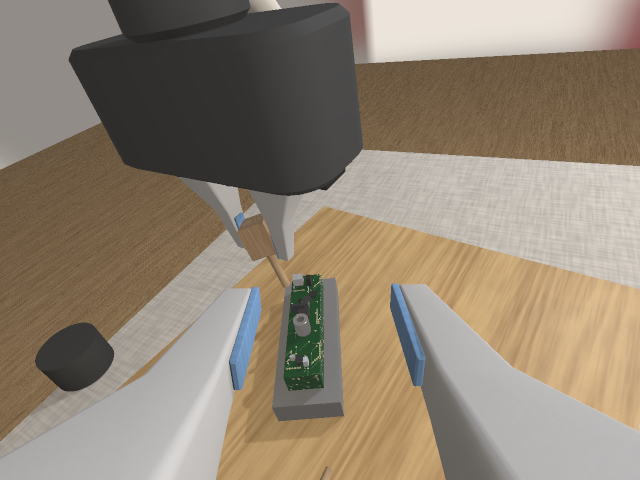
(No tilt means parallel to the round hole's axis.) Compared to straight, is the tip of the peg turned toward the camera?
Yes
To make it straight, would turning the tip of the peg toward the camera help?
No
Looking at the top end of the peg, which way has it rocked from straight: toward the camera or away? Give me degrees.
Away from the camera, 12°
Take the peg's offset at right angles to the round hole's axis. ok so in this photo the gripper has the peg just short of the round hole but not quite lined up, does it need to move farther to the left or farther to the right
farther to the right
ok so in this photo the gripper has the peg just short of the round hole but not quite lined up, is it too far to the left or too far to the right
too far to the left
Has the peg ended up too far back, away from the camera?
No
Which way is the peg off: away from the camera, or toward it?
toward
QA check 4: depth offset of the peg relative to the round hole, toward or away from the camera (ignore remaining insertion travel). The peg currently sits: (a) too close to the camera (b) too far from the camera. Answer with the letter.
a
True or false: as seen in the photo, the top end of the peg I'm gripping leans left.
True
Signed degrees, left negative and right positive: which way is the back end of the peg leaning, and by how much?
-9°
